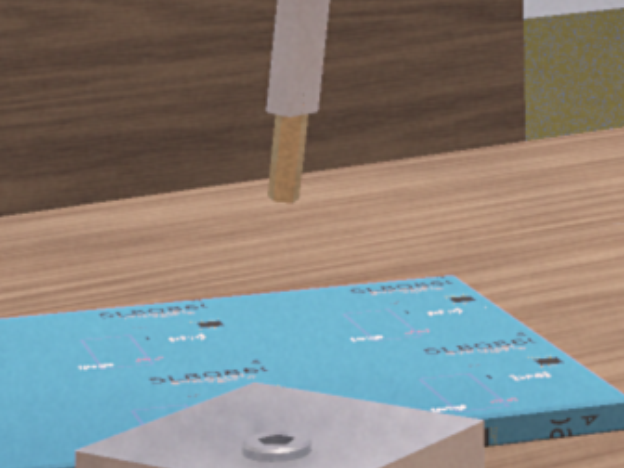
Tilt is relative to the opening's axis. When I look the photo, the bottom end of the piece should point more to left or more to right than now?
right

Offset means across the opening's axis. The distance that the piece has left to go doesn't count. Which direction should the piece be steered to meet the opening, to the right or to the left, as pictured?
It should be steered to the left.

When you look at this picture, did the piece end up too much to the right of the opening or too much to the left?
right

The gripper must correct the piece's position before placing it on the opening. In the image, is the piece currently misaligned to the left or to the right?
To the right

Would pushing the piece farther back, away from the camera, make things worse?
Yes

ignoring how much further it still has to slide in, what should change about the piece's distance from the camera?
make it closer

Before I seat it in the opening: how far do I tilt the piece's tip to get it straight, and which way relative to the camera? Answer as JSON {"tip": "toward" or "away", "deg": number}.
{"tip": "toward", "deg": 2.9}

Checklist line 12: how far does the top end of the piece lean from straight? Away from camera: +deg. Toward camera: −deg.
-2.9°

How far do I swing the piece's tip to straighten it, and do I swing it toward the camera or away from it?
2.9°, toward the camera
